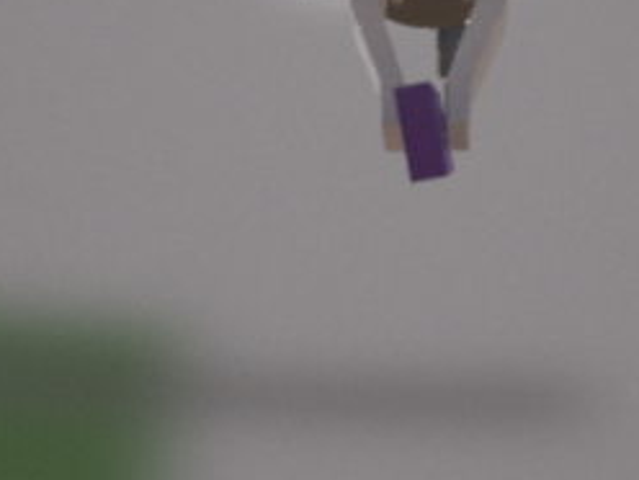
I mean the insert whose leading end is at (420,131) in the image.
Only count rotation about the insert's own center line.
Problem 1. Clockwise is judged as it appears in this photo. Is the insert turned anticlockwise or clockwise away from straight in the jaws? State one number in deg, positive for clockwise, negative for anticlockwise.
-9.3
